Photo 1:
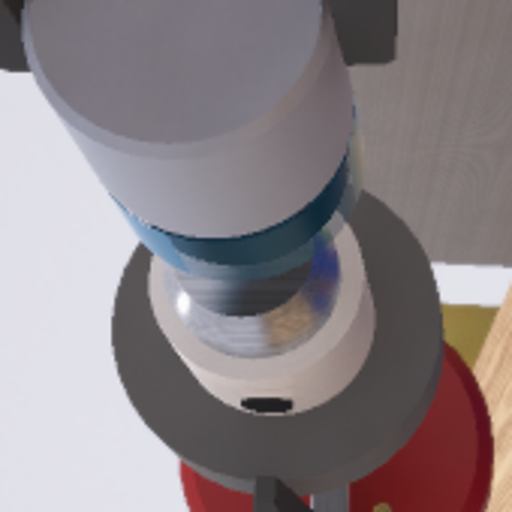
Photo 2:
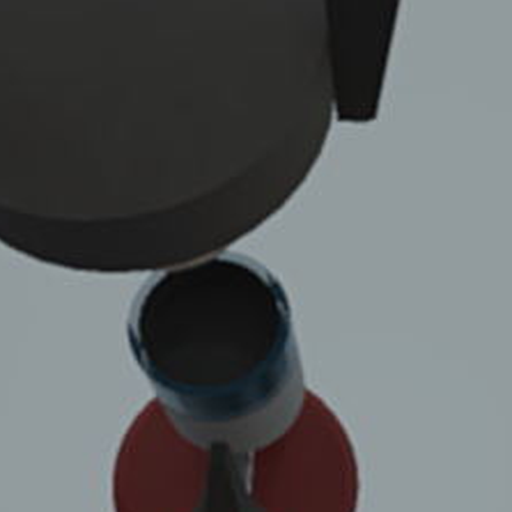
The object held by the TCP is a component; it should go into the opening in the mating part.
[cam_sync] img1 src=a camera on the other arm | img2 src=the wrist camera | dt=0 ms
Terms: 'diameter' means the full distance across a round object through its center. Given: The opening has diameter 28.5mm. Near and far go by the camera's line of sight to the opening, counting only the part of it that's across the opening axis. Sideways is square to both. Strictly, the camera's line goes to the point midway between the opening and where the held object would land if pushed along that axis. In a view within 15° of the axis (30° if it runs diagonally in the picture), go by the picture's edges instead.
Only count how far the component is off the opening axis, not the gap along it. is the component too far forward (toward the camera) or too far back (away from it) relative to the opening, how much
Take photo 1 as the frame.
too far back, 3 mm

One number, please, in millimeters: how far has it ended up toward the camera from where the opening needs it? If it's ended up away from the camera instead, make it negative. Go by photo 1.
-3 mm

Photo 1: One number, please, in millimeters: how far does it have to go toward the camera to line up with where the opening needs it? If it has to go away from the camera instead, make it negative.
+3 mm

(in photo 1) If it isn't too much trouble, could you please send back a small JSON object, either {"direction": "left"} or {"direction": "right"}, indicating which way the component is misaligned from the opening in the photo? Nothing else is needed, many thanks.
{"direction": "left"}
